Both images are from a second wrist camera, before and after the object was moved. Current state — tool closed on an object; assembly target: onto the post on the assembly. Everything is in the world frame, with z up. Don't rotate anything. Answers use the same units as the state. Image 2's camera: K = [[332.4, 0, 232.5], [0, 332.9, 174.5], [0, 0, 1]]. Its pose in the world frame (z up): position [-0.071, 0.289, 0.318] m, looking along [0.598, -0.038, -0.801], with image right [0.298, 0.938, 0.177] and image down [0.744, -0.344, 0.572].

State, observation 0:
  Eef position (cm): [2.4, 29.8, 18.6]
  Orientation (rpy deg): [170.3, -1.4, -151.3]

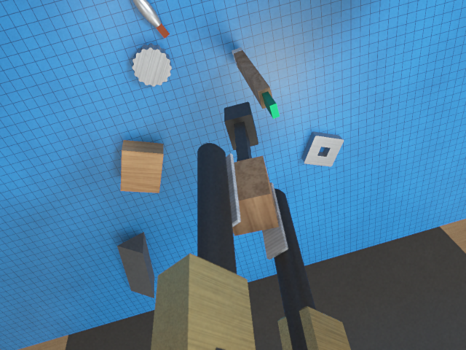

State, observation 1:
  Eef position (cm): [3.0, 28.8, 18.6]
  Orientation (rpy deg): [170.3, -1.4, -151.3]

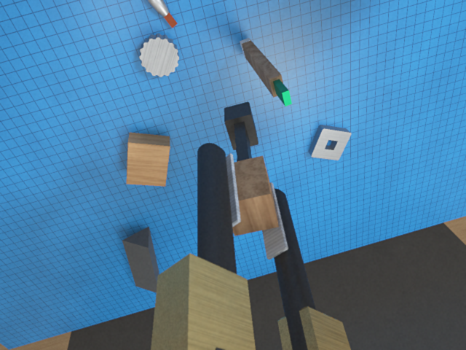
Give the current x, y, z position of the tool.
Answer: [3.0, 28.8, 18.6]

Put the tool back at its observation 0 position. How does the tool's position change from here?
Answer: [-0.6, 1.0, 0.0]
